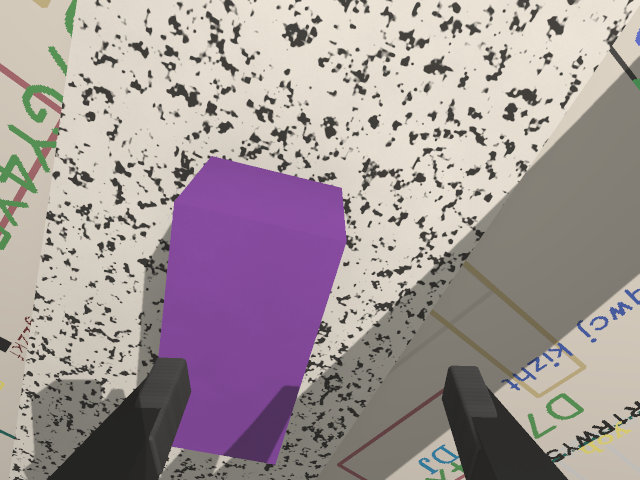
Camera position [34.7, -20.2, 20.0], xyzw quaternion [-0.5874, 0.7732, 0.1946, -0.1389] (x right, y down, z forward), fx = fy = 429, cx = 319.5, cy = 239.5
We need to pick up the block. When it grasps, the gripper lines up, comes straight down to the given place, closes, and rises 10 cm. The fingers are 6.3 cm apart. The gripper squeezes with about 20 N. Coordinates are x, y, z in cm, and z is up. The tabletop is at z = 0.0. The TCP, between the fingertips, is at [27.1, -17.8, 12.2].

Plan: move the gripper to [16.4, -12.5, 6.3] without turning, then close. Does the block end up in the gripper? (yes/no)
no

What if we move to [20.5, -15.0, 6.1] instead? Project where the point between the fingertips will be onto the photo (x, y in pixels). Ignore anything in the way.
[299, 391]

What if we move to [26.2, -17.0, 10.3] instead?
[300, 355]

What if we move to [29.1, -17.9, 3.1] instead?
[309, 178]

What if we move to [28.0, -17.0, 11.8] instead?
[273, 344]

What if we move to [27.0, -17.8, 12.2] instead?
[317, 380]

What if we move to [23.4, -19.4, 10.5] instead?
[396, 411]

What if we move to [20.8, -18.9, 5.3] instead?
[380, 357]
